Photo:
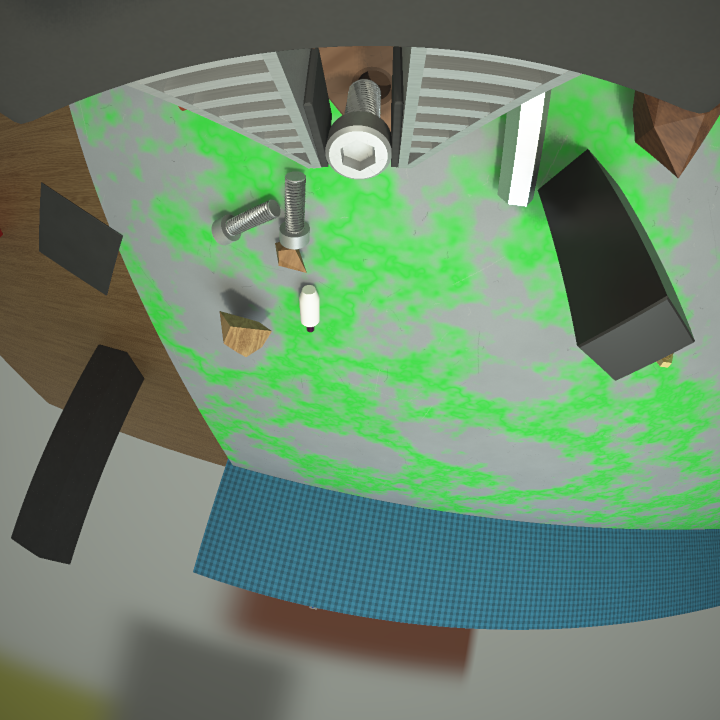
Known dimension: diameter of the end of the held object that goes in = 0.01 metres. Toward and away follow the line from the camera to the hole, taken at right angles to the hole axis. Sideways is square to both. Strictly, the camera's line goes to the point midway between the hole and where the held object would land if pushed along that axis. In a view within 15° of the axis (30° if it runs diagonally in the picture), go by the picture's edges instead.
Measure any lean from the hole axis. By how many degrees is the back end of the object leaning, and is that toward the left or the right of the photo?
10°, toward the right.
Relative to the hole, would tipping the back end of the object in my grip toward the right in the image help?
No
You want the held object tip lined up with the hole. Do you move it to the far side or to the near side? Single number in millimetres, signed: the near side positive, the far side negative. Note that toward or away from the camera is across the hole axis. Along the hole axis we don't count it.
3
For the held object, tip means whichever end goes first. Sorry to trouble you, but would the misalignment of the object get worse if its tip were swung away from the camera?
No
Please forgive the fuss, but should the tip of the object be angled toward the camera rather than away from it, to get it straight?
No
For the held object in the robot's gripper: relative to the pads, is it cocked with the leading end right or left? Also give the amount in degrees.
0 degrees
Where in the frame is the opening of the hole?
(373, 86)
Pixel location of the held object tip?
(364, 92)
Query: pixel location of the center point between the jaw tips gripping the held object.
(360, 139)
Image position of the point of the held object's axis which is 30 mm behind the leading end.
(360, 136)
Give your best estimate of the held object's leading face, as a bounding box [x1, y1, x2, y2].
[349, 78, 380, 105]
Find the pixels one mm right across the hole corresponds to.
3.2
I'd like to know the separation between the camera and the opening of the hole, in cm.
12.9 cm
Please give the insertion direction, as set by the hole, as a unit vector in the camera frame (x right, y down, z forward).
[0.19, -0.81, 0.56]
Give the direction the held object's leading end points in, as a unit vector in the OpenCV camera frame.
[0.05, -0.88, 0.47]
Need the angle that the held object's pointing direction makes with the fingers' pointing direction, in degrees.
63 degrees
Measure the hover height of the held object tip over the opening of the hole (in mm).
1 mm
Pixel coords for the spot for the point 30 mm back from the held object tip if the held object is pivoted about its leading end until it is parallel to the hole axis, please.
(343, 123)
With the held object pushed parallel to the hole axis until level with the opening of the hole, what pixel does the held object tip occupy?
(365, 91)
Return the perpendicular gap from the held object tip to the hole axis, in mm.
3 mm
